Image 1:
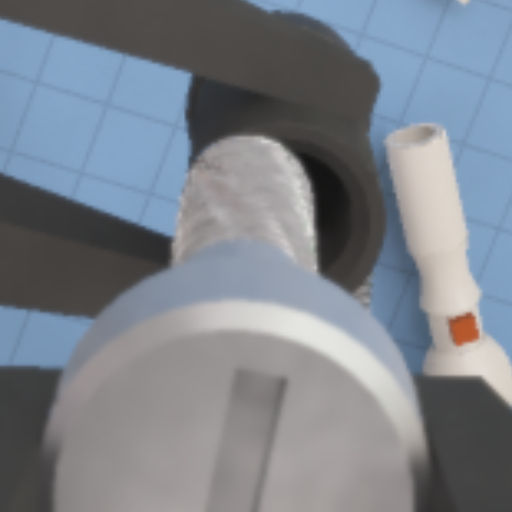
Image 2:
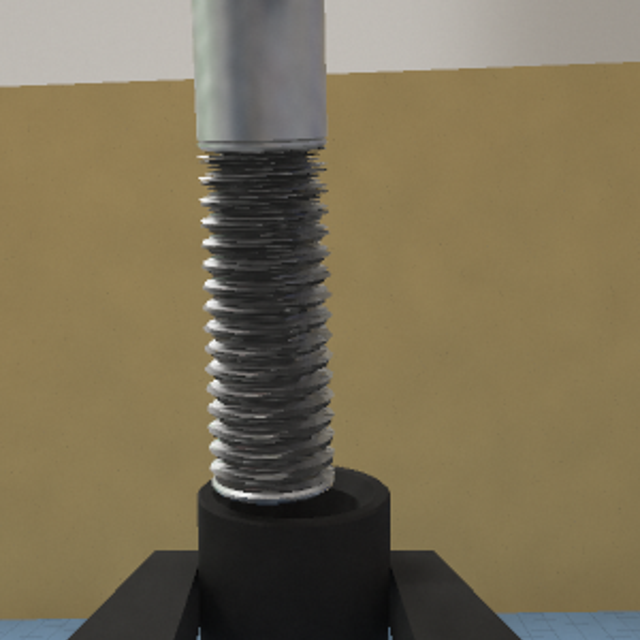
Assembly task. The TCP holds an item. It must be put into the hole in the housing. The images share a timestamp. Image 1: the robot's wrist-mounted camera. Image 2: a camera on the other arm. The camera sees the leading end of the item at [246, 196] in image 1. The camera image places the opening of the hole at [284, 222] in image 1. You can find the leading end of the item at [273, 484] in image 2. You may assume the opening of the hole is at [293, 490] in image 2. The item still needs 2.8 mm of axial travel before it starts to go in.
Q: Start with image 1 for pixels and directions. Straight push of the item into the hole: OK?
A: Not yet. Move the item 4.6 mm right and 4.3 mm to the far side. Then guide it straight in.
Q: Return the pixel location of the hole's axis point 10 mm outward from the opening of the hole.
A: [285, 249]
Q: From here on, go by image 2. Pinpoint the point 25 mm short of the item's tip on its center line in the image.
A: [267, 289]
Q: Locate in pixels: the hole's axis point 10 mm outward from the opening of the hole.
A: [293, 417]
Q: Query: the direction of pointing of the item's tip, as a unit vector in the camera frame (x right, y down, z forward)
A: [0.03, 0.98, 0.19]
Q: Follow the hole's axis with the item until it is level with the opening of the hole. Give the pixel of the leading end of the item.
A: [273, 505]
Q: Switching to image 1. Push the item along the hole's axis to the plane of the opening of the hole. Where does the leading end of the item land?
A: [246, 189]
